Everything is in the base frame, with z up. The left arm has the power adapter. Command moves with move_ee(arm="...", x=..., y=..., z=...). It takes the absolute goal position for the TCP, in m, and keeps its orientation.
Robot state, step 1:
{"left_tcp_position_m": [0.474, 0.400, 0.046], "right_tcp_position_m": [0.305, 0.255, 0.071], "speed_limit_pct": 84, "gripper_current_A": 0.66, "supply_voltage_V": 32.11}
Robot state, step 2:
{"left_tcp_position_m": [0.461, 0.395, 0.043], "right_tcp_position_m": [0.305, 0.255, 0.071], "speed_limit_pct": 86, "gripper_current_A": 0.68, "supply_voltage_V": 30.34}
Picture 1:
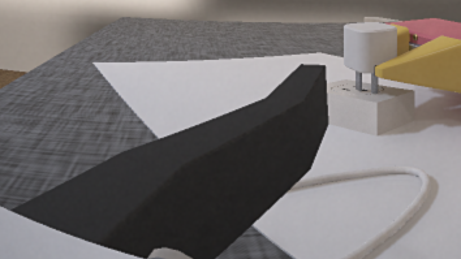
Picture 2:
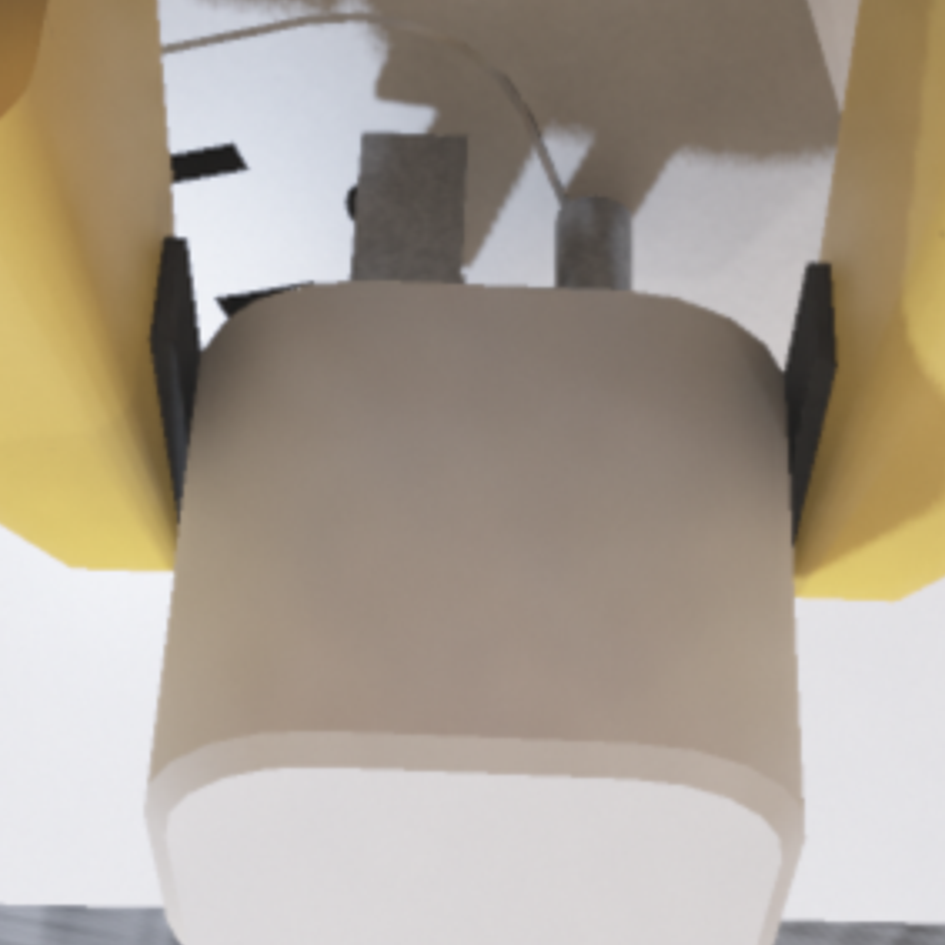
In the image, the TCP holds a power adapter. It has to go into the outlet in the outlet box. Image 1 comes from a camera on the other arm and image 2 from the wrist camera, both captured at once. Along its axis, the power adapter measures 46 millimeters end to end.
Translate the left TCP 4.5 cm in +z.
move_ee(arm="left", x=0.461, y=0.395, z=0.088)
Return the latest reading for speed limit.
86%
